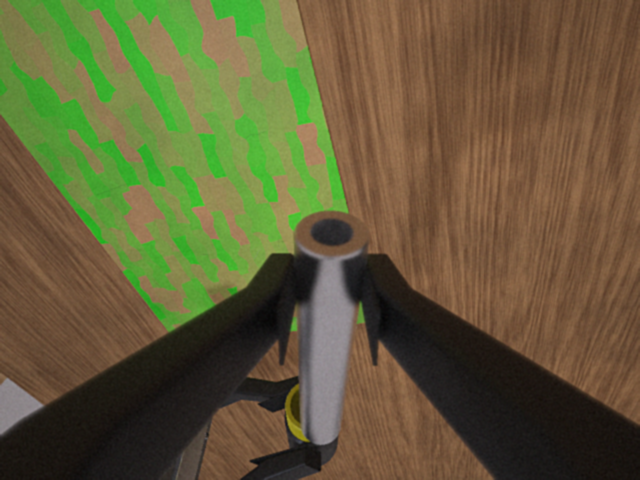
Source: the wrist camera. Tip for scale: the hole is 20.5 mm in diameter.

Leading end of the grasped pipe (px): (320, 422)
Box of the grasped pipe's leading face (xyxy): [300, 401, 341, 444]
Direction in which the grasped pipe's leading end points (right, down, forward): [-0.04, 0.76, 0.65]
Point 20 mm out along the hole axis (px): (309, 383)
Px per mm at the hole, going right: 2.1
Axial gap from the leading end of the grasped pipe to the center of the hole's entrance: 0 mm
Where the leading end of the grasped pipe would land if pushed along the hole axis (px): (320, 422)
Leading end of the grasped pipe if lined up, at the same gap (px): (311, 403)
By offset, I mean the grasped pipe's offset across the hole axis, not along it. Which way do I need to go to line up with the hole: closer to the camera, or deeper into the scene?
Deeper into the scene.
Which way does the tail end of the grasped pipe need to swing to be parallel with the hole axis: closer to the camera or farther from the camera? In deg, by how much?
Farther, 1°
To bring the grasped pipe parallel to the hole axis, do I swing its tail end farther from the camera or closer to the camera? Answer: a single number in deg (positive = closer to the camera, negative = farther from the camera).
-1
